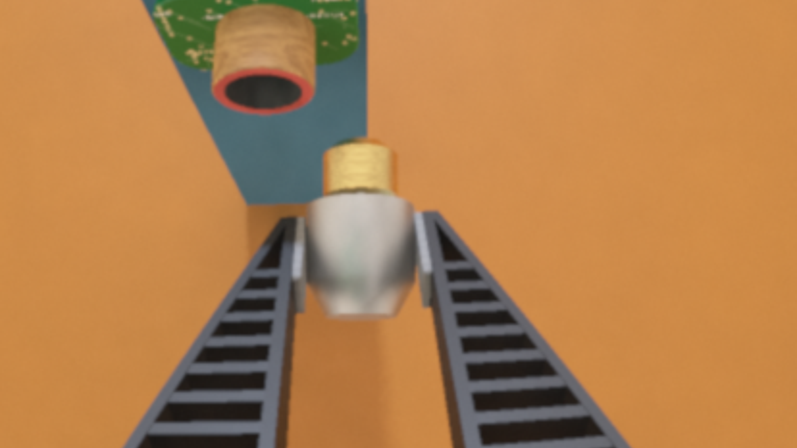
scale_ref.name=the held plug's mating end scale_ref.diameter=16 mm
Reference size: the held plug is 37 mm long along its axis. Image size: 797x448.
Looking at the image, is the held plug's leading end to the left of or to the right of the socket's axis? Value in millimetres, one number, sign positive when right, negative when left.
20.7
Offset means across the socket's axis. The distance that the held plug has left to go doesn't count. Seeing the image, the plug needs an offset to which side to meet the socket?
The left
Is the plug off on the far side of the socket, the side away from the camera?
Yes
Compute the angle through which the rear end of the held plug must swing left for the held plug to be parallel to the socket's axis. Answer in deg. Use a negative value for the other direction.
-1
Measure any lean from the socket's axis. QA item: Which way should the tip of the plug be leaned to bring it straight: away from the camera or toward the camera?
The tip should be leaned 3° away from the camera.
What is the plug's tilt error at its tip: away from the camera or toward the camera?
The tip is off by 3° toward the camera.
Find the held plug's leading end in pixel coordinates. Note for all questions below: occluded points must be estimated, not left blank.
(360, 146)
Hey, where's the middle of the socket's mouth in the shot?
(263, 92)
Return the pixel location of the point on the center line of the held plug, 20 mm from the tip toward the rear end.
(360, 235)
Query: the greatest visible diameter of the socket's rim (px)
79
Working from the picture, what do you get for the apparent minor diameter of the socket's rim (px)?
36
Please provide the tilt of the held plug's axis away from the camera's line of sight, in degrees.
70
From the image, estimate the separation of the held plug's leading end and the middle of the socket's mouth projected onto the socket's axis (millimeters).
8.1
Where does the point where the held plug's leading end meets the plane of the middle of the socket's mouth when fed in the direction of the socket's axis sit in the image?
(359, 113)
